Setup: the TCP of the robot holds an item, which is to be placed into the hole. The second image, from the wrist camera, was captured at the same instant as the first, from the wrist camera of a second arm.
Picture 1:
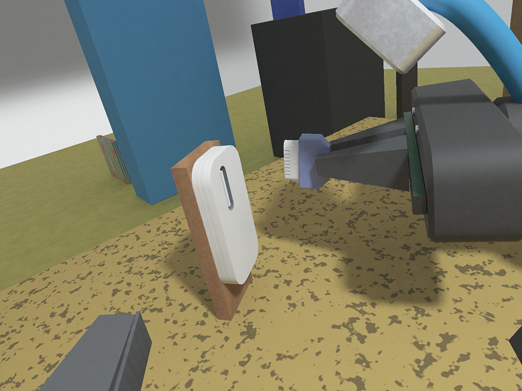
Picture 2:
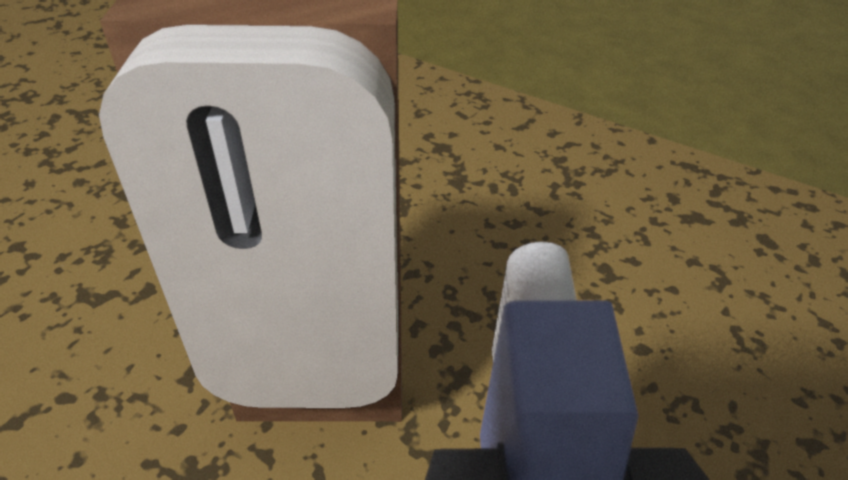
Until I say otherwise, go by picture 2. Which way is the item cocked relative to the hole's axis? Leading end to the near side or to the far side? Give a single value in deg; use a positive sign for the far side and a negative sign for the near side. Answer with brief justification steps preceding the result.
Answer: Leading end at (526, 307)
20 mm back along its center line: (545, 456)
If it were straight, that would be at (548, 446)
The difference has a component of 12.1 px to the far side
At about 5.06 px/mm, that's 12.1 / 5.06 = 2.4 mm
Its rear end leans asin(2.4 / 20) = 7° that way, so its leading end points to the near side
Answer: -7

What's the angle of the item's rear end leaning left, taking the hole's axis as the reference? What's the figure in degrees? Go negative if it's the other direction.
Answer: -1

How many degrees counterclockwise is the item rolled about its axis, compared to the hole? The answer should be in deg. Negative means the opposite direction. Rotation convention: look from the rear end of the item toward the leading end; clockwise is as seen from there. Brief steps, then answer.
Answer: Across its leading end, its midline runs from (499, 307) to (553, 307)
Matched to the hole, that would run from (499, 307) to (553, 307)
So it's rolled about 0°
Answer: 0

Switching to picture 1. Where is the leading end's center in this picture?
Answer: (285, 160)

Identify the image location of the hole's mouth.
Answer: (227, 188)

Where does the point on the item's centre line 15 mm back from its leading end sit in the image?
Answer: (308, 161)

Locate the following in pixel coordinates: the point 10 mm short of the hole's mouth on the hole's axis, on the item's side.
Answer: (243, 188)

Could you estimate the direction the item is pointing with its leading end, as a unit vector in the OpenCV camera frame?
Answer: [-0.95, -0.09, 0.29]

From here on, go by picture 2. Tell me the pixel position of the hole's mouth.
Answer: (227, 184)

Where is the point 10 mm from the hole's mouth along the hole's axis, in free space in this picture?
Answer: (212, 227)

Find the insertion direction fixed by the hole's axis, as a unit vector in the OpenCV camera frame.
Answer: [-0.01, -0.69, 0.73]

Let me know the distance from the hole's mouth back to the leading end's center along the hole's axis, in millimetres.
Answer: 23.4 mm

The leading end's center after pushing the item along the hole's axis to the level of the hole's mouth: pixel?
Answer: (508, 195)

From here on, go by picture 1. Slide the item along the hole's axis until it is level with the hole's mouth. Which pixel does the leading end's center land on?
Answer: (252, 162)
